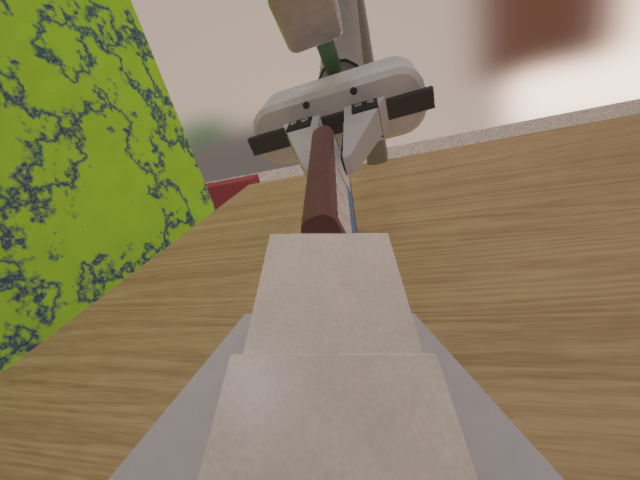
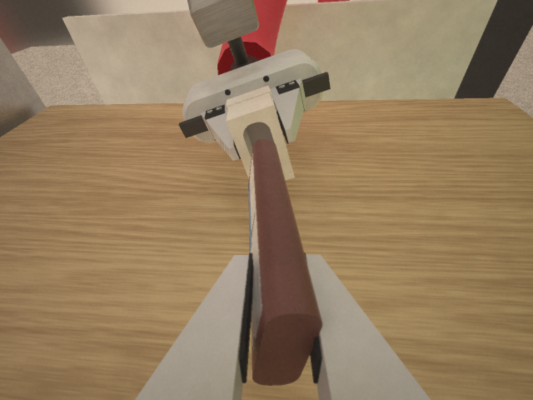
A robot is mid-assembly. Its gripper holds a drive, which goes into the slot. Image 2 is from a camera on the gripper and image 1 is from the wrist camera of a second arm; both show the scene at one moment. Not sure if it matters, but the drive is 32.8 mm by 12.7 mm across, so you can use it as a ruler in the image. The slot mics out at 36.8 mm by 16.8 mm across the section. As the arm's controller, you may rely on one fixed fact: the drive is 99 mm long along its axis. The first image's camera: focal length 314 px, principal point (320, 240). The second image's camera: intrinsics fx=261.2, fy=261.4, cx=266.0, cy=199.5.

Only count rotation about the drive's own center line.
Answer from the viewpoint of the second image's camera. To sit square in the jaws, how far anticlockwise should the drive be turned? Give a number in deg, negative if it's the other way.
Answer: 9

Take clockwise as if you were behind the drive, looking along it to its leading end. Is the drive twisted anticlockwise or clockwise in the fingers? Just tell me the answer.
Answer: clockwise

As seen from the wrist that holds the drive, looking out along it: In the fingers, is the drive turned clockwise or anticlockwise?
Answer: clockwise

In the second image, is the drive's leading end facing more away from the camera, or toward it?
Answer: away

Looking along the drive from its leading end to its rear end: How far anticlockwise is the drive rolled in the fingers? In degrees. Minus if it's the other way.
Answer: 9
